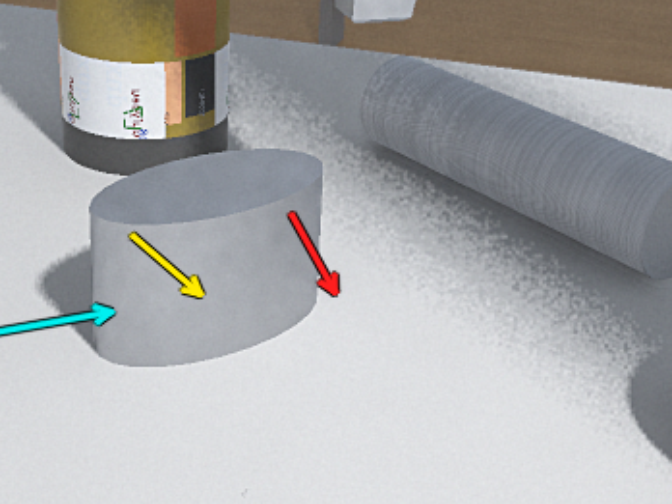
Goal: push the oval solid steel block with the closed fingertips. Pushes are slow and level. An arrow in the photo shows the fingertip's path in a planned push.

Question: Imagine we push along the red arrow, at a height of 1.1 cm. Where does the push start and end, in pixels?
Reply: From (291, 214) to (335, 292)

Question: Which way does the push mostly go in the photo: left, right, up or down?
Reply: down

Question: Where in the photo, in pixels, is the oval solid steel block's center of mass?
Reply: (211, 253)

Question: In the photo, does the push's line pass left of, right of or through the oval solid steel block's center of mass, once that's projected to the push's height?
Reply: Right of it

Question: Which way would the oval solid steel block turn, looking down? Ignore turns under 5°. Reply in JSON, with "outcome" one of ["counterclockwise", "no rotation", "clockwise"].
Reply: {"outcome": "clockwise"}
